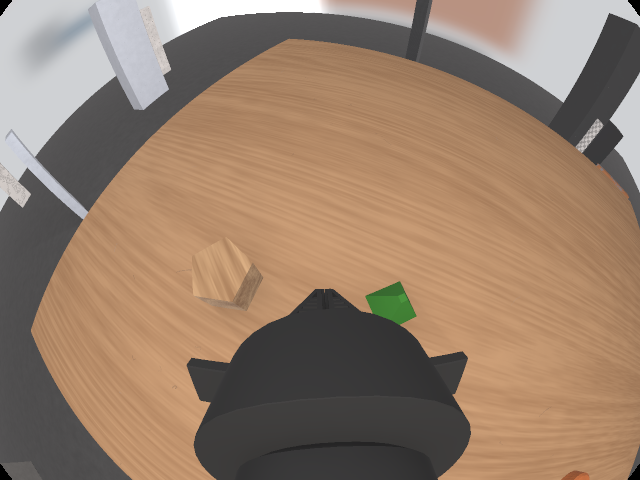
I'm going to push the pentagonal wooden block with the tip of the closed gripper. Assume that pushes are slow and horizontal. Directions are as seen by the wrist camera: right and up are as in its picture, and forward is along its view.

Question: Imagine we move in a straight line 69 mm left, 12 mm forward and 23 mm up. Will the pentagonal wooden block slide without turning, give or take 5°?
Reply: No
